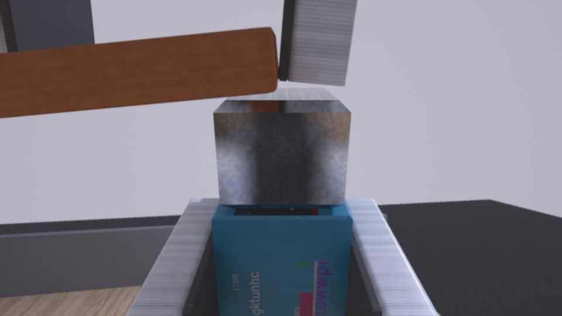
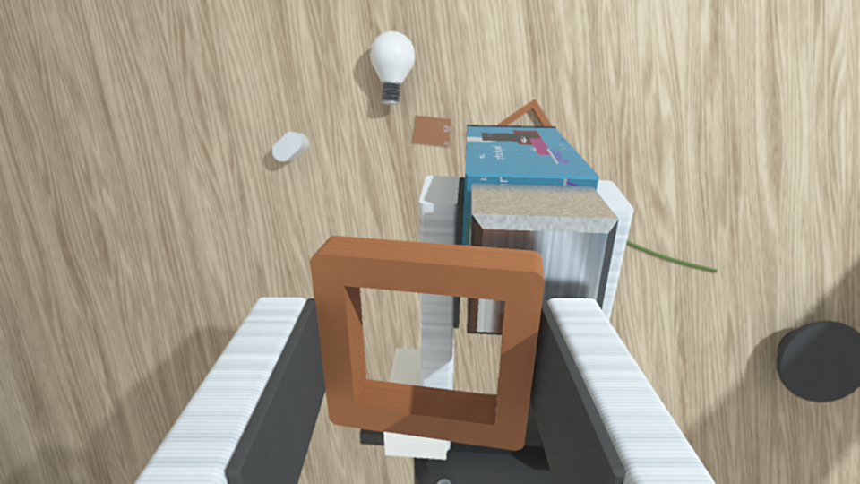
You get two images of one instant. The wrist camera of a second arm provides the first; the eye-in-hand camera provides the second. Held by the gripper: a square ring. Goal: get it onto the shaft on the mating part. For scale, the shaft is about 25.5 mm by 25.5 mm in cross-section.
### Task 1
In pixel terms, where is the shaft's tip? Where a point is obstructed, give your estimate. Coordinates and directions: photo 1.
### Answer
(282, 93)
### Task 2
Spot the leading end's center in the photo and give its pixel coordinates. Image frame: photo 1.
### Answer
(177, 87)
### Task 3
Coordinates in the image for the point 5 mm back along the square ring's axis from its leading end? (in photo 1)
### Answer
(171, 60)
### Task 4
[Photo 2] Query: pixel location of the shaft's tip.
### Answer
(538, 285)
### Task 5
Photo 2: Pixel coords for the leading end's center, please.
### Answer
(430, 332)
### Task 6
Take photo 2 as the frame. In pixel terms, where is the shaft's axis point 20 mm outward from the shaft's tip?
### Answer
(556, 352)
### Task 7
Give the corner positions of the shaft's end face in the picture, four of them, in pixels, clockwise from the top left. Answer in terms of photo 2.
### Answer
(482, 228), (608, 233), (589, 337), (477, 331)
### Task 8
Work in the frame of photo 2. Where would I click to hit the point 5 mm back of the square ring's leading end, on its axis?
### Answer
(425, 348)
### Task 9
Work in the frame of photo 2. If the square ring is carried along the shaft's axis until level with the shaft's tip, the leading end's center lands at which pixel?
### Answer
(431, 326)
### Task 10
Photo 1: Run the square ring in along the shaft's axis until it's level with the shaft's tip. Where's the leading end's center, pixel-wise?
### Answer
(178, 99)
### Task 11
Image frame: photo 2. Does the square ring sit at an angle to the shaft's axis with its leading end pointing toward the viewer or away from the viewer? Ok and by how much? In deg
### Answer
Toward, 1°
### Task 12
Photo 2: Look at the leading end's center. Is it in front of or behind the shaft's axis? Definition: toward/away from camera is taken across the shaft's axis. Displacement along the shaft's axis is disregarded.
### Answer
Behind
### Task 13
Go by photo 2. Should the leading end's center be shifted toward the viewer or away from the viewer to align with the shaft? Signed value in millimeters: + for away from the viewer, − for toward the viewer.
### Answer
-8.3
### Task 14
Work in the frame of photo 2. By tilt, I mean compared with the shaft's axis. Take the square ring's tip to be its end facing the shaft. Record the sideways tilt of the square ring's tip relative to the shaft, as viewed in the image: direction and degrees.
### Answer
Right, 5°
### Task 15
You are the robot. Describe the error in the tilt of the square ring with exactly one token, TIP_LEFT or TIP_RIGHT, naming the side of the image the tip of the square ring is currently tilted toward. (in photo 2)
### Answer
TIP_RIGHT
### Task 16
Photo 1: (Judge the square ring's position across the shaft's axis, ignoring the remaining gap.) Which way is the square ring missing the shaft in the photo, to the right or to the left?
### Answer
It's missing it to the left.
